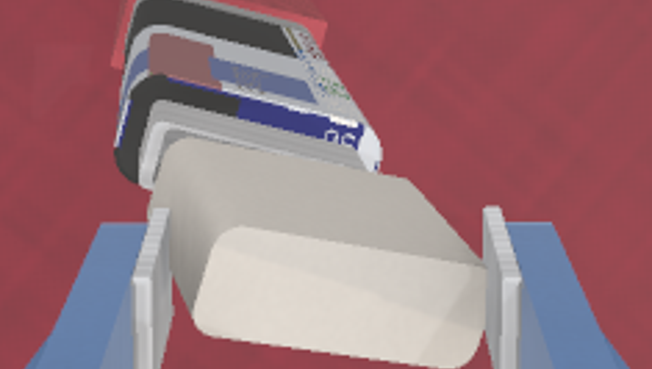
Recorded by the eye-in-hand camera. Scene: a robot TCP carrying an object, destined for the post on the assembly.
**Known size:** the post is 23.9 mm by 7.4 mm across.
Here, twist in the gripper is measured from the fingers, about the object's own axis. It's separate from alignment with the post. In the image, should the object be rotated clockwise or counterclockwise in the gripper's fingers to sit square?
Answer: counterclockwise
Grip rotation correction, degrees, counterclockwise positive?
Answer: +18°
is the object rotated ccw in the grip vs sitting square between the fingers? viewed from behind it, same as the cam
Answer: no
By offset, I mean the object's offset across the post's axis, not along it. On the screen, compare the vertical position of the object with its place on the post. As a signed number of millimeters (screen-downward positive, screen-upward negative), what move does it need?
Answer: +0.7 mm
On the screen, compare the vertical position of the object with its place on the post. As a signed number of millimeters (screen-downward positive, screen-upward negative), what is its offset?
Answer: -0.7 mm
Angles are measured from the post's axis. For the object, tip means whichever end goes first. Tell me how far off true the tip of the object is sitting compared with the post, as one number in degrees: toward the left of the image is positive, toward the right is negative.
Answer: 11°
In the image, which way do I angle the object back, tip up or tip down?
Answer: Tip down
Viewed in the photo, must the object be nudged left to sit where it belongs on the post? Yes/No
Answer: Yes
